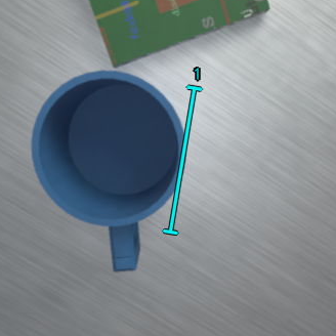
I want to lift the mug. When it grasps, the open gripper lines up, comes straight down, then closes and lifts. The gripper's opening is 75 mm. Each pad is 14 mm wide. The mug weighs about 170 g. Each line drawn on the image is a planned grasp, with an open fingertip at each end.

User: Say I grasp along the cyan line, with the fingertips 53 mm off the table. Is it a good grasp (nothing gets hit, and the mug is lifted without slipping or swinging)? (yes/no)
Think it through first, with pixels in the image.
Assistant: Open fingertips: [170, 232] and [194, 88]
Way in: clear.
The fingers overlap it by 23 mm from their tips.
They meet a corner or a slope.
That's too steep for friction to hold.
Answer: no
